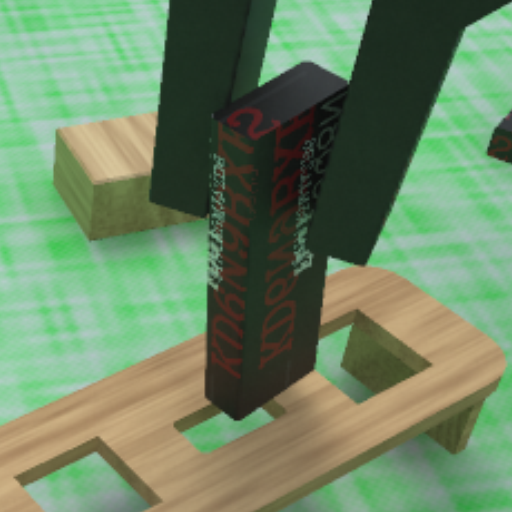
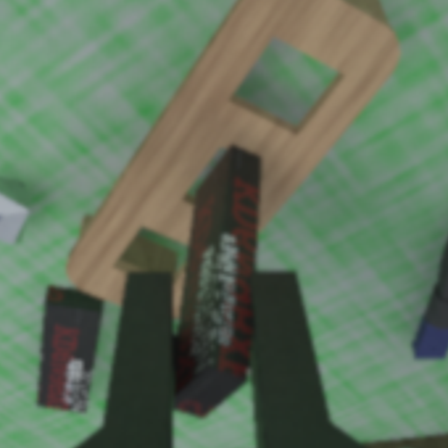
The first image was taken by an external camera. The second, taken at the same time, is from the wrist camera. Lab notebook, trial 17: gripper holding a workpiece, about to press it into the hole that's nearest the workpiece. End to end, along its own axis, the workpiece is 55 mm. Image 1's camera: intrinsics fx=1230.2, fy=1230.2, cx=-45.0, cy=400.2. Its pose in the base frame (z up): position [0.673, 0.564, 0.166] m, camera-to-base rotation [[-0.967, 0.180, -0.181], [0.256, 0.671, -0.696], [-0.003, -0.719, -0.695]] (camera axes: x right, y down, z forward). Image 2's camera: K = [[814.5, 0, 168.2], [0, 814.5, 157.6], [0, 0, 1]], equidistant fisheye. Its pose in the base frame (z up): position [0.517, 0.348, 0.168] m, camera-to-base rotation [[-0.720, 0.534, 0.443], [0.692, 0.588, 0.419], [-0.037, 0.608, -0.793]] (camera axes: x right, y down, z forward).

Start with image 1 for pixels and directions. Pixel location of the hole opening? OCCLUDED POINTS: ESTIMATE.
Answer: (229, 417)

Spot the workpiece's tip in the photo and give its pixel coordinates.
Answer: (259, 381)

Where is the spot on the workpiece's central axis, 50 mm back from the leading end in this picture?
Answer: (278, 128)

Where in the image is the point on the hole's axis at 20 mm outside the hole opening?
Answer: (249, 325)

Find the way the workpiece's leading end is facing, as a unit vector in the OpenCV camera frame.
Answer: [0.13, 0.67, 0.73]

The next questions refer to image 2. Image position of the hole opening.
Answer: (216, 180)

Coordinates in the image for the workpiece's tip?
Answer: (228, 175)

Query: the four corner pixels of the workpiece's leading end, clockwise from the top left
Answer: (231, 143), (264, 157), (225, 205), (193, 192)

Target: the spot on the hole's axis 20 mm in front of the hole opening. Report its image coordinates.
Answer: (216, 241)

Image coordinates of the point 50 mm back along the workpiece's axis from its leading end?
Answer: (208, 372)

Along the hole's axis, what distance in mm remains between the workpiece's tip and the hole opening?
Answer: 4.8 mm

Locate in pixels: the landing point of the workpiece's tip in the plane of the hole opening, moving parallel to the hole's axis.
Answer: (227, 162)

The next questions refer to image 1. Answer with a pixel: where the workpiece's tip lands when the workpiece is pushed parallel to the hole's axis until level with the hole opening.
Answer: (255, 402)

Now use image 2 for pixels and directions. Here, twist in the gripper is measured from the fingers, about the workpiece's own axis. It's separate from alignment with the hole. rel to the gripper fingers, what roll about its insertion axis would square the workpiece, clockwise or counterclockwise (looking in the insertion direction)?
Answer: counterclockwise

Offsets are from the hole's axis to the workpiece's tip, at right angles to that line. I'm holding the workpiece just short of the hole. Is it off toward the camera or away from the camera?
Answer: It's off toward the camera.

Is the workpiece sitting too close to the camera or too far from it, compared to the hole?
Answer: Too close

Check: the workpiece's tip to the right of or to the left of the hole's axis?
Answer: right

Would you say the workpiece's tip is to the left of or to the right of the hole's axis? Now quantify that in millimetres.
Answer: right, 2.7 mm

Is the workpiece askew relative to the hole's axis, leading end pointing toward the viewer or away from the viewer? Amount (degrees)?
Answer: toward, 6 degrees

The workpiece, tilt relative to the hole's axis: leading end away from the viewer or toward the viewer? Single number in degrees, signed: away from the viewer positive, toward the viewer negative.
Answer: -6

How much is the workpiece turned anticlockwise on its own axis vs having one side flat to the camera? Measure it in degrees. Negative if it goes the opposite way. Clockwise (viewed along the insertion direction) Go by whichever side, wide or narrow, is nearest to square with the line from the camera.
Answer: -24

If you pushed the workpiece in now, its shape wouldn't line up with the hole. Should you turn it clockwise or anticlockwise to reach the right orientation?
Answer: Turn it clockwise.

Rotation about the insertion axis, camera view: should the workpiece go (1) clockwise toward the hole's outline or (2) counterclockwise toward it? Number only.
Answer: 1

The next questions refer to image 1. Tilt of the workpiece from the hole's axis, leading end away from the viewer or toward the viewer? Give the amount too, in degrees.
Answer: away, 6 degrees

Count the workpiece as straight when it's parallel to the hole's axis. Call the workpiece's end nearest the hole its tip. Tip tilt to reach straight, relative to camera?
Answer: 6° toward the camera.
